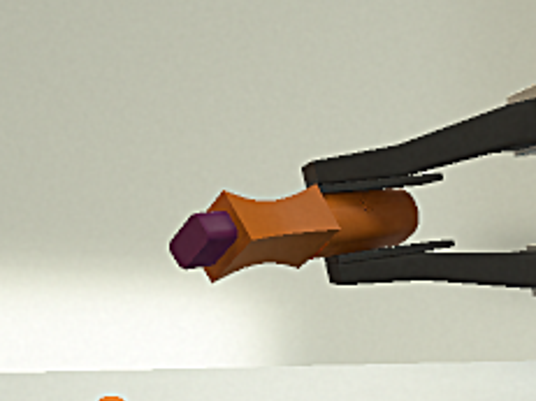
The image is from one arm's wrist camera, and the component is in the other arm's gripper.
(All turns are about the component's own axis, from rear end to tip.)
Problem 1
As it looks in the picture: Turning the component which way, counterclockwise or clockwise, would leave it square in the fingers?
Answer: Clockwise
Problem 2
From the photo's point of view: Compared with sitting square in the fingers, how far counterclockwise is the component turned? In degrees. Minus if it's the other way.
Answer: 24
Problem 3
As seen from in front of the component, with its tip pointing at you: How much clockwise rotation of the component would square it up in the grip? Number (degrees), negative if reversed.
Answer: 24
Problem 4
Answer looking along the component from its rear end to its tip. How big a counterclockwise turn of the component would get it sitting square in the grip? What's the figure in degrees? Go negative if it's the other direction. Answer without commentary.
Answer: 24
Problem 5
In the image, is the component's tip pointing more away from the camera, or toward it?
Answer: Toward
